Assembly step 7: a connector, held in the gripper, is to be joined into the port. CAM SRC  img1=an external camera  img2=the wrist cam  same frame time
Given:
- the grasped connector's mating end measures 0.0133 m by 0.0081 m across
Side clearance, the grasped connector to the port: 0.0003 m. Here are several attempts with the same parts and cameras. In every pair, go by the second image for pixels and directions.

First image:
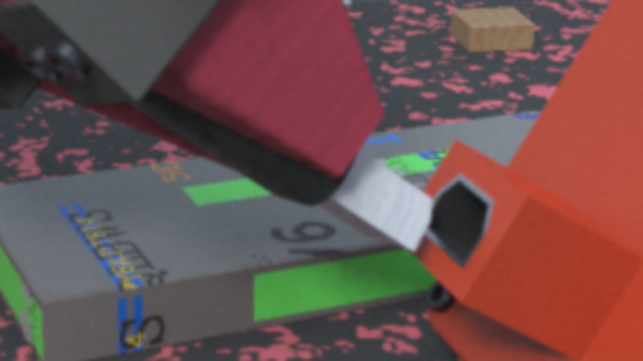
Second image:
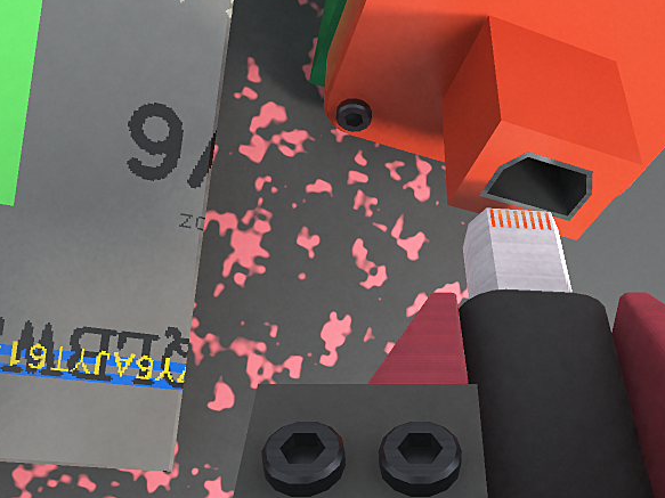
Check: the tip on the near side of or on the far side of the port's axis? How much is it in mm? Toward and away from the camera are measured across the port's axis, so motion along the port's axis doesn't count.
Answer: 2 mm to the far side
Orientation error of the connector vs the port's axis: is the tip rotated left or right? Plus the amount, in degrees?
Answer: 2 deg left
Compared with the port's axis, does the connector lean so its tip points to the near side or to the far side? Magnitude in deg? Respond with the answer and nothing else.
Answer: 4 deg to the far side
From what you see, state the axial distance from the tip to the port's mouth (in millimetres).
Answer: 6

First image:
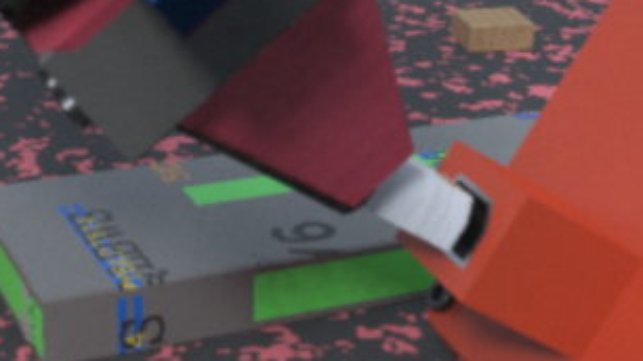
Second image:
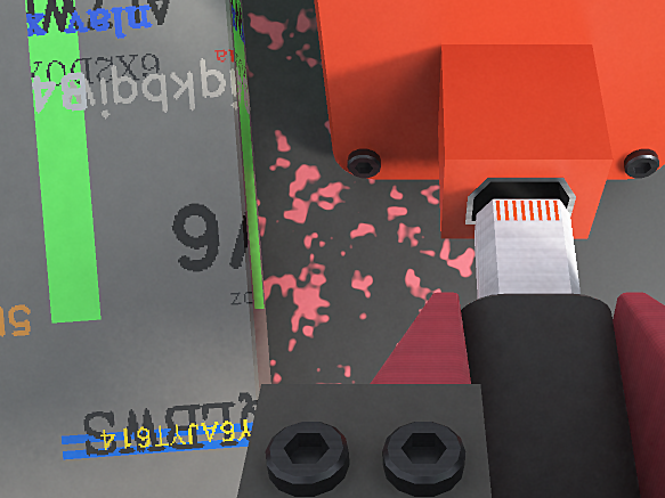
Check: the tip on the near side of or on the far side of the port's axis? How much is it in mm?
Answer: 0 mm
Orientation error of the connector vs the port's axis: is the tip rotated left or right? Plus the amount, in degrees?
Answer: 0 deg
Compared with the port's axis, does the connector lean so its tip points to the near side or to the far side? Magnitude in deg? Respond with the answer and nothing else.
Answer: 0 deg
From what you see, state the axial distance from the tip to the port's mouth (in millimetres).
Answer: 3

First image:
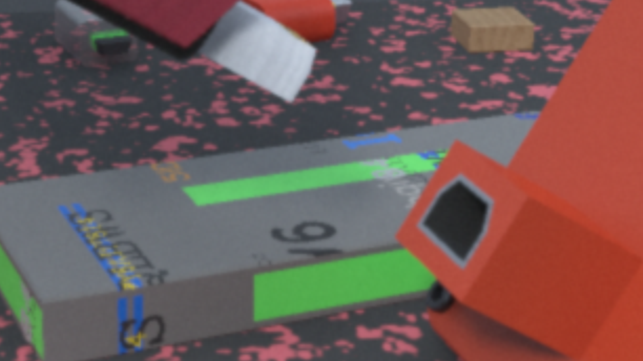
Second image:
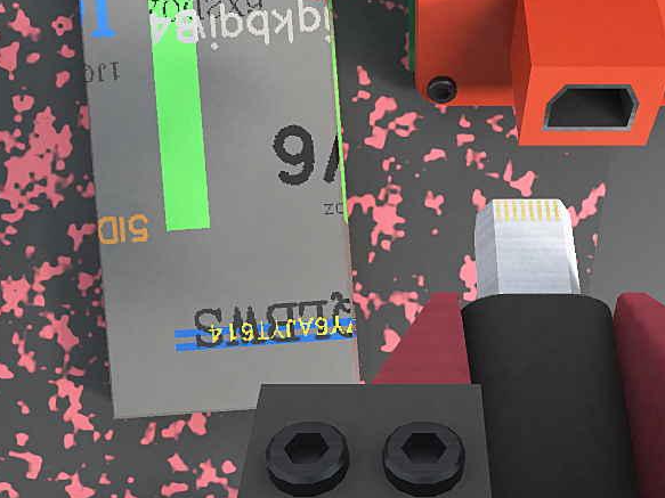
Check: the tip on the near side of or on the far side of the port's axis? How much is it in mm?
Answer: 10 mm to the near side
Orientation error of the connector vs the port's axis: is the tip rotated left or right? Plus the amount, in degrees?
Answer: 0 deg
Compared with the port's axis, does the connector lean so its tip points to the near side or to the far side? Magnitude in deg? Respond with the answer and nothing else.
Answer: 0 deg
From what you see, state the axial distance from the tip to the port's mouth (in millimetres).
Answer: 28

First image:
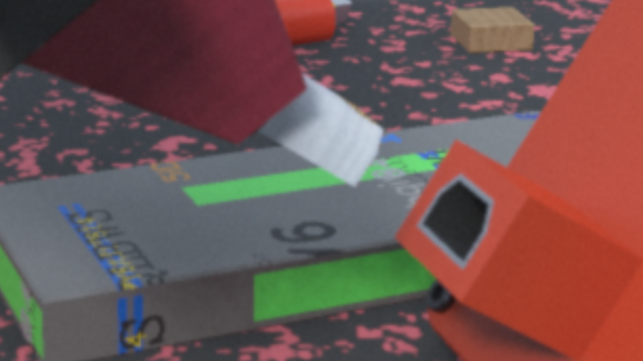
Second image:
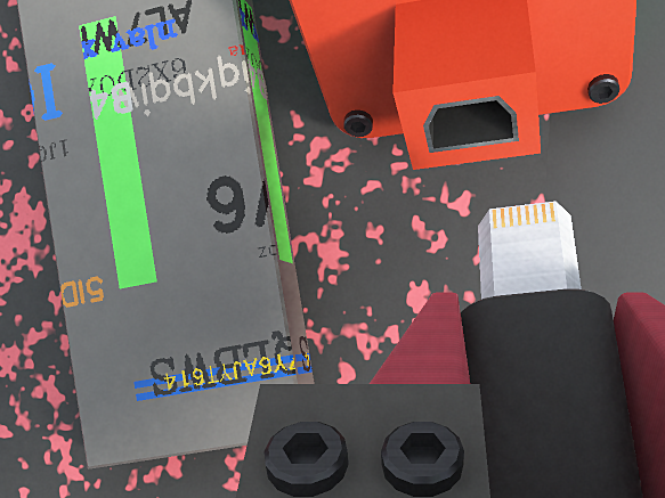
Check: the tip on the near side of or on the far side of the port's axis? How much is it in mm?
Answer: 3 mm to the near side
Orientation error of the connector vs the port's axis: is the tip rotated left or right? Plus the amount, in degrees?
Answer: 0 deg
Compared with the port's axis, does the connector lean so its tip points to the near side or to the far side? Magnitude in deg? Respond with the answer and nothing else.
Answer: 2 deg to the far side
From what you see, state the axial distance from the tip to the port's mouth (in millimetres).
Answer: 25

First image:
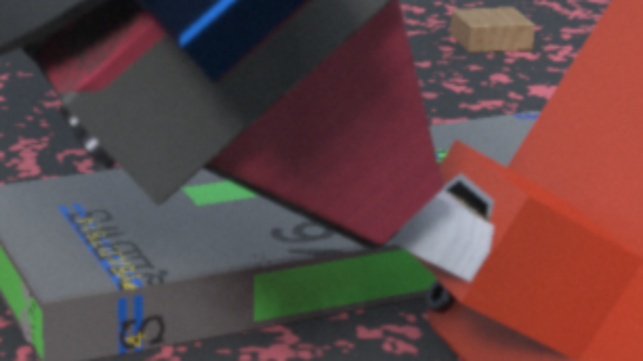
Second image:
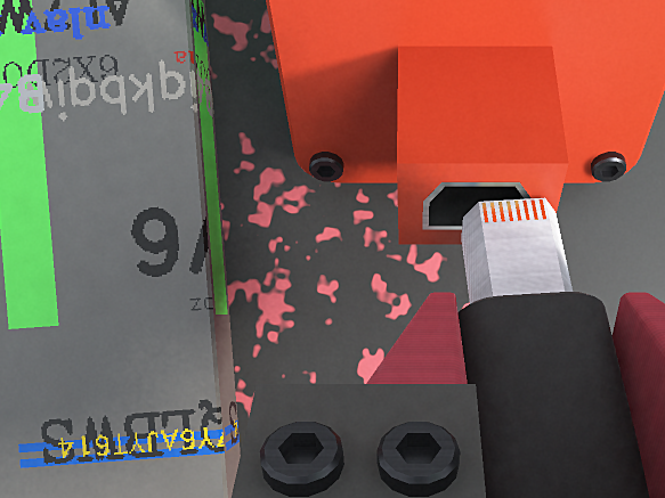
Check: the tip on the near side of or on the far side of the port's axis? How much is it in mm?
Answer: 2 mm to the far side
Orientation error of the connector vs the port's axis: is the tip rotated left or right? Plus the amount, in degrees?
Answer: 4 deg left
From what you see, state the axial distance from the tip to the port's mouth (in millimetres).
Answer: 1
